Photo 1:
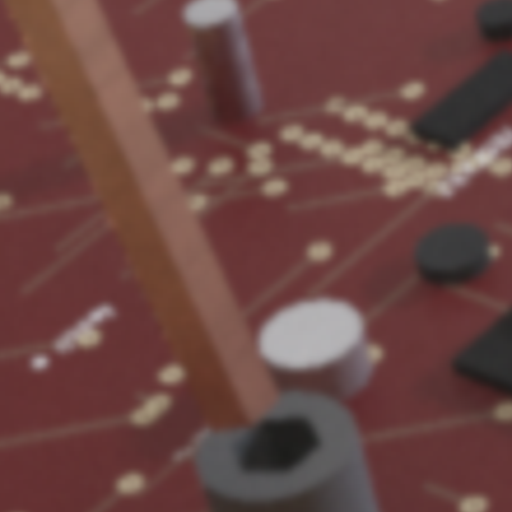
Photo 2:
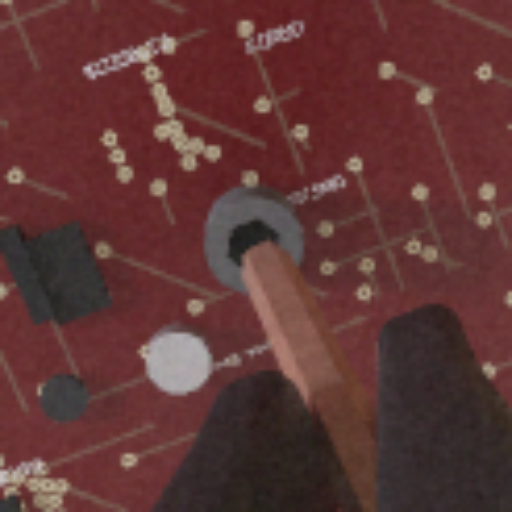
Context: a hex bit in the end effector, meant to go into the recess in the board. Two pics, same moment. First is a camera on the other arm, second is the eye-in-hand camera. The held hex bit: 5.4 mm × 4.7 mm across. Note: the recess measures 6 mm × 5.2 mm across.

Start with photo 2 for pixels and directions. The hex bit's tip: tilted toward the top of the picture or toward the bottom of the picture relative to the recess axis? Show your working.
Tip at (265, 264)
50 mm back along its center line: (366, 471)
If it were straight, that would be at (278, 429)
The difference has a component of 45.2 px toward the bottom of the picture
At about 13.38 px/mm, that's 45.2 / 13.38 = 3.4 mm
Its tail end leans asin(3.4 / 50) = 4° that way, so its tip points toward the top of the picture
Answer: Up
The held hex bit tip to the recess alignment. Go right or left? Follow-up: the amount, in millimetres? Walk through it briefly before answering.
Tip at (265, 264), recess at (254, 246)
Gap along the axis ≈ 2.8 mm
Pushed straight in, it lands at (265, 258)
Its miss has a component of 11.1 px right
Scale that way ≈ 9.72 px/mm
Offset = 11.1 / 9.72 = 1.1 mm
Answer: 1.1 mm left
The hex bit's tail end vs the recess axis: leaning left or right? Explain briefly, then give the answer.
Tip at (265, 264)
50 mm back along its center line: (366, 471)
If it were straight, that would be at (278, 429)
The difference has a component of 88.2 px right
At about 14.16 px/mm, that's 88.2 / 14.16 = 6.2 mm
Its tail end leans asin(6.2 / 50) = 7° that way, so its tip points left
Answer: Right
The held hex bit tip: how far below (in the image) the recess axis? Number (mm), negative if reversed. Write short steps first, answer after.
Tip at (265, 264), recess at (254, 246)
Gap along the axis ≈ 2.8 mm
Pushed straight in, it lands at (265, 258)
Its miss has a component of 11.9 px toward the bottom of the picture
Scale that way ≈ 9.47 px/mm
Offset = 11.9 / 9.47 = 1.3 mm
Answer: 1.3
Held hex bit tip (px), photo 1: (241, 407)
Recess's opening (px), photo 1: (275, 445)
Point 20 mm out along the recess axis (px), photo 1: (206, 188)
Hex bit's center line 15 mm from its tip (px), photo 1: (154, 222)
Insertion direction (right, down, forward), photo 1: [0.19, 0.84, 0.51]
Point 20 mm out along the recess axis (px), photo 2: (256, 295)
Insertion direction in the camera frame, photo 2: [-0.04, -0.24, 0.97]
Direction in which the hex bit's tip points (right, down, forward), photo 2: [-0.17, -0.30, 0.94]
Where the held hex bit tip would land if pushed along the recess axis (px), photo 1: (251, 442)
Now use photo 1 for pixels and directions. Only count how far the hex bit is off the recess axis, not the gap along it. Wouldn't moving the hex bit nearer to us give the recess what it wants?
Yes
